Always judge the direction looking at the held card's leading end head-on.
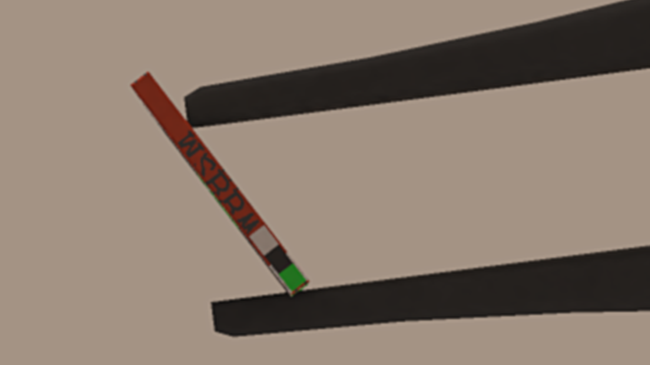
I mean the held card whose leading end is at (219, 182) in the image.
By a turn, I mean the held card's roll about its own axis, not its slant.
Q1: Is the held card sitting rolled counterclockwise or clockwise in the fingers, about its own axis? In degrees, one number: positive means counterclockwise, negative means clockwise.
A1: 30
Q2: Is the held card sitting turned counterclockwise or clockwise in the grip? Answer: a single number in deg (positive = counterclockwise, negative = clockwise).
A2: 30
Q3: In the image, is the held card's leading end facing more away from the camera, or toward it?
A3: Toward
